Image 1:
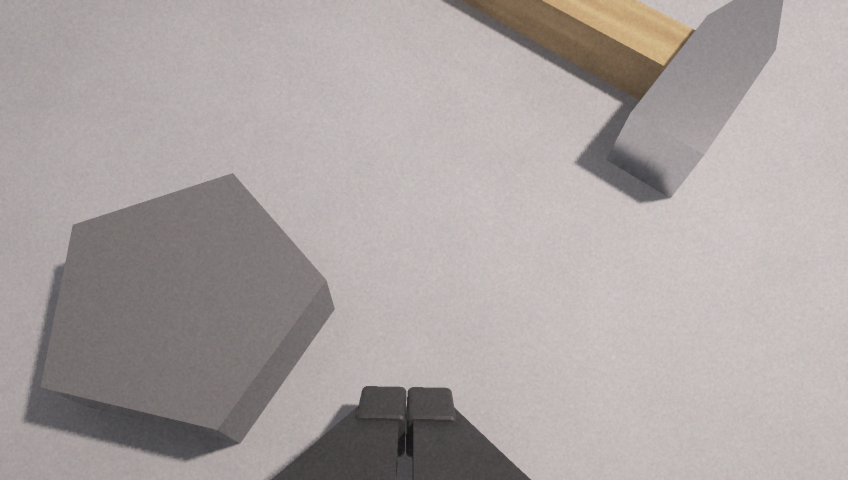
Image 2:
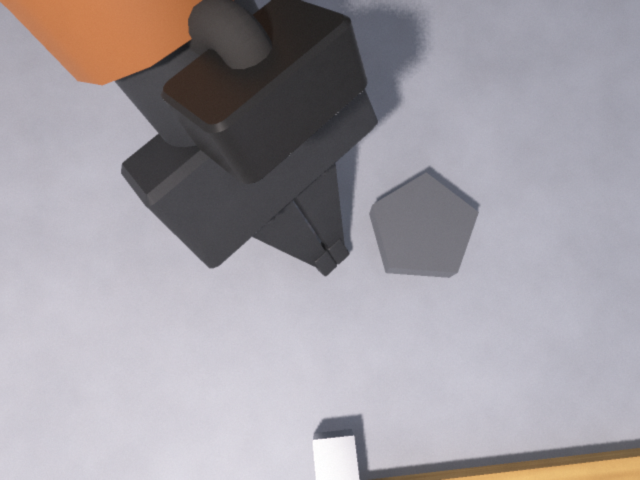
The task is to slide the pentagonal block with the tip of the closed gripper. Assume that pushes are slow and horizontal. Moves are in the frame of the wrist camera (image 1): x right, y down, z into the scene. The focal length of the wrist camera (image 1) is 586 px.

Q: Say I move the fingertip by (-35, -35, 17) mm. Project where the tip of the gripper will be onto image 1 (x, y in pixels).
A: (271, 248)

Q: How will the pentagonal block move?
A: It slides, and turns counterclockwise by about 35° (seen from above).
